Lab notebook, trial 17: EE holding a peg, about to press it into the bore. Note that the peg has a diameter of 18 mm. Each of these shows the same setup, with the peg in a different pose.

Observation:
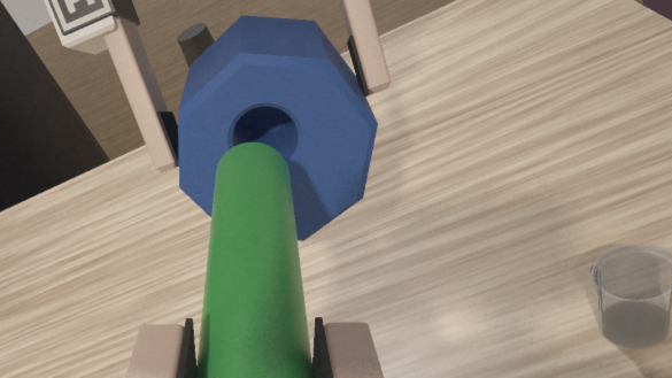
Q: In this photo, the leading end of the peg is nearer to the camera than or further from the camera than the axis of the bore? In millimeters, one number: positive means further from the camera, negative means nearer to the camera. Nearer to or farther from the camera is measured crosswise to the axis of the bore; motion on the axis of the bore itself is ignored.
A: -0.8
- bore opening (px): (265, 140)

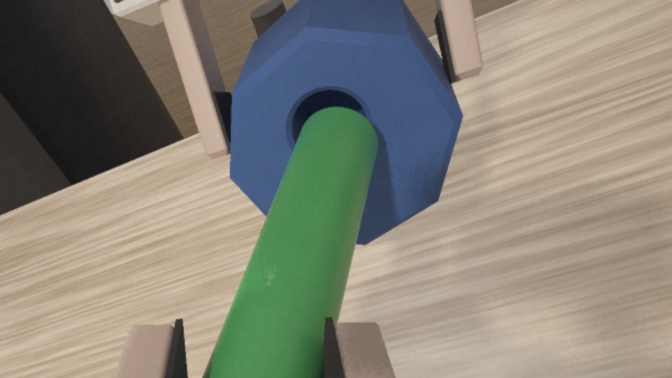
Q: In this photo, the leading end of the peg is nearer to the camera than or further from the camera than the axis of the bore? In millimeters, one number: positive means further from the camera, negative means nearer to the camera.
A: -0.4
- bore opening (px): (328, 130)
